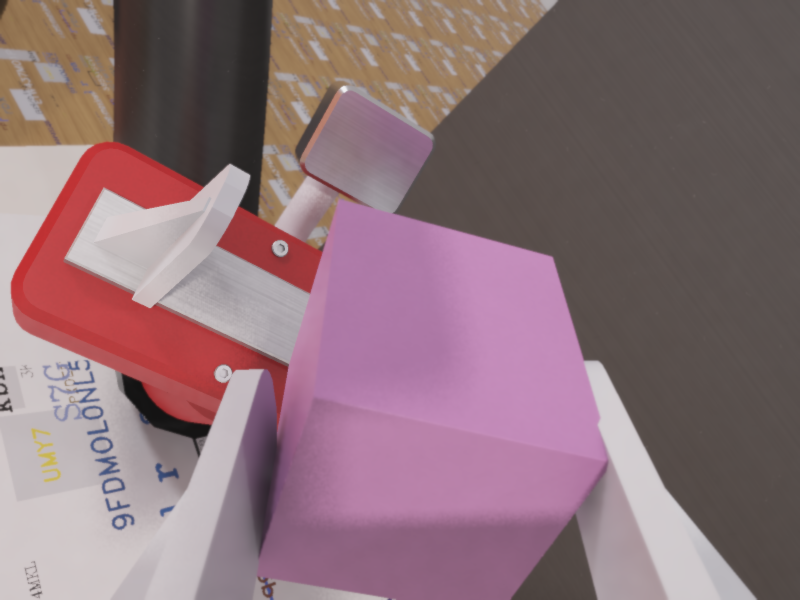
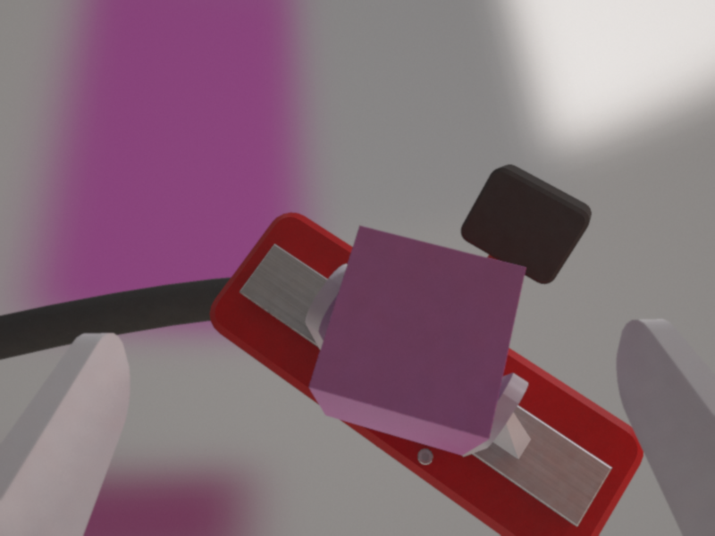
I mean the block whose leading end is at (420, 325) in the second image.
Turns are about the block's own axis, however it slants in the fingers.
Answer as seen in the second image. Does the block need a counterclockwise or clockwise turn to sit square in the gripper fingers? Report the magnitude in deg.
Clockwise, 19 degrees
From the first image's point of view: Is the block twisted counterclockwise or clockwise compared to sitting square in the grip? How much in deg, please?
Clockwise, 19 degrees
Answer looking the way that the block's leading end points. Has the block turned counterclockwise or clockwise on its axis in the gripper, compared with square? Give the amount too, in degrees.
Clockwise, 19 degrees
